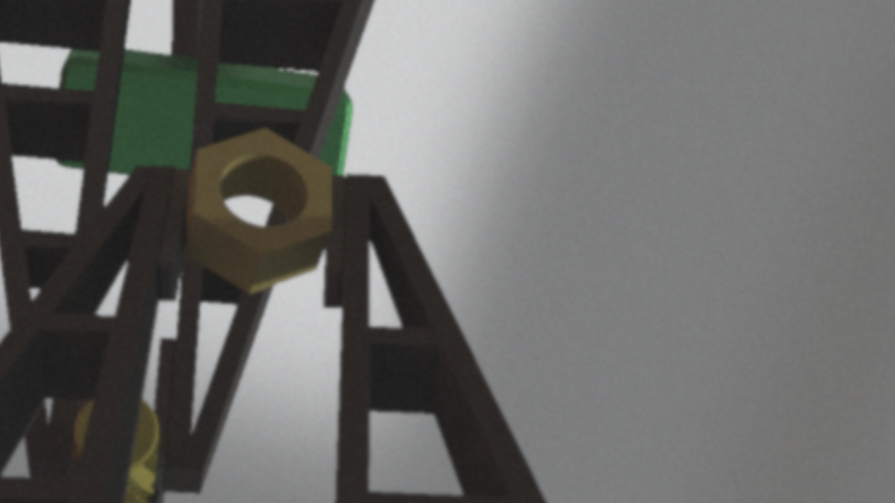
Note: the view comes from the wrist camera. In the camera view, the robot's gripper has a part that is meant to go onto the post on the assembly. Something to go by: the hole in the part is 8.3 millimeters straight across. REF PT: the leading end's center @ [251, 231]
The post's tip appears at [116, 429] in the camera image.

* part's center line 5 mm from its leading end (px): [260, 201]
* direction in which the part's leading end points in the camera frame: [-0.22, 0.57, 0.79]
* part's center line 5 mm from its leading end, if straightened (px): [254, 212]
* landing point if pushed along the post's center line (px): [249, 238]
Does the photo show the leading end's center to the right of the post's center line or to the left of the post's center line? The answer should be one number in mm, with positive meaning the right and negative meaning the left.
10.3
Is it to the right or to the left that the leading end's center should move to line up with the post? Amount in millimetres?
left, 10.3 mm
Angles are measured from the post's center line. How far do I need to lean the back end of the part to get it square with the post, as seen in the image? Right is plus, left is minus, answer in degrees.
-5°
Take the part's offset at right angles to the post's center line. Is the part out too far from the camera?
Yes
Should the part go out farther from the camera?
No
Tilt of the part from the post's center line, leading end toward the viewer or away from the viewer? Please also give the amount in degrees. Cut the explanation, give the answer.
toward, 16°
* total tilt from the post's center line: 16°
